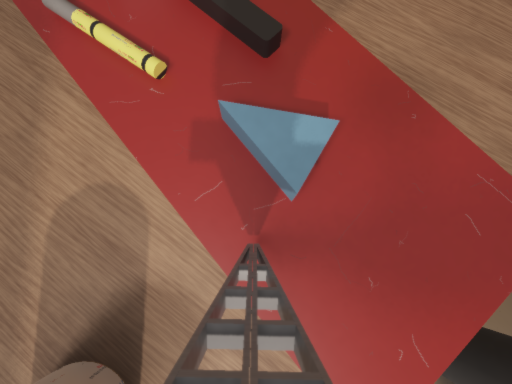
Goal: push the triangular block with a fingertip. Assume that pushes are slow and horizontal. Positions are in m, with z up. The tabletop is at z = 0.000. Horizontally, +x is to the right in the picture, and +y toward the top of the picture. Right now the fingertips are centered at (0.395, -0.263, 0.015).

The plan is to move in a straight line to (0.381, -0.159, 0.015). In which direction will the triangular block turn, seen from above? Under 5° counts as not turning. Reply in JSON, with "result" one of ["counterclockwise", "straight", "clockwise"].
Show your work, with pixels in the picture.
The push goes from (253, 248) to (235, 119).
In the picture, it goes mostly up.
The center of mass is at (282, 144).
The push's line passes left of the center of mass.
Pushing up, left of the center of mass, turns it clockwise.
Answer: {"result": "clockwise"}

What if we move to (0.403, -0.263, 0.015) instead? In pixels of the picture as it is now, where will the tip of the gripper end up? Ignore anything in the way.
(263, 248)
